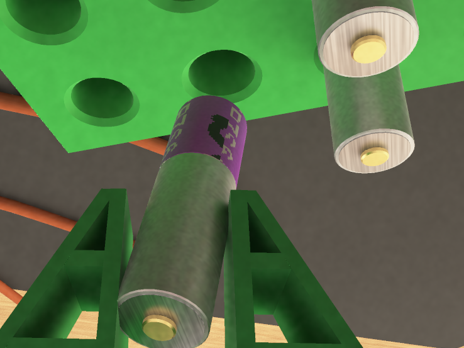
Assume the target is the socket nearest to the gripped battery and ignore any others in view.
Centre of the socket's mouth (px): (221,78)
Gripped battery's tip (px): (211,125)
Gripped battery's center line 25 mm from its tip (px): (189,208)
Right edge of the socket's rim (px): (255,77)
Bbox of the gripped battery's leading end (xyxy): [176, 94, 247, 154]
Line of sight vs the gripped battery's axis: 35.3 deg
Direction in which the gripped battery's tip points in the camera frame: [0.21, -0.69, 0.69]
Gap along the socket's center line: 16.9 mm
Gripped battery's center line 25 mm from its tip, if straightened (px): (212,236)
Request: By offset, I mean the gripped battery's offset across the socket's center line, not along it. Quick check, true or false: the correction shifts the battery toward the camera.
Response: False
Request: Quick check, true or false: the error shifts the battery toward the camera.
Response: True
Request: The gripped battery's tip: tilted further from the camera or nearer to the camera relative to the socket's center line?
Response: Further
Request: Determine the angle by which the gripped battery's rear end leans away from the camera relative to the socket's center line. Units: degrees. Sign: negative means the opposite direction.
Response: -18.3
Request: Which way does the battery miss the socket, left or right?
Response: left
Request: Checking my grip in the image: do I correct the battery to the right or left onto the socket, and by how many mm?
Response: Right, 2.3 mm
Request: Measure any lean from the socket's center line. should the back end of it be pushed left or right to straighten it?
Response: right
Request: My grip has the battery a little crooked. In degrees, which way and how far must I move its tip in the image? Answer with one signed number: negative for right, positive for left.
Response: 8.6°
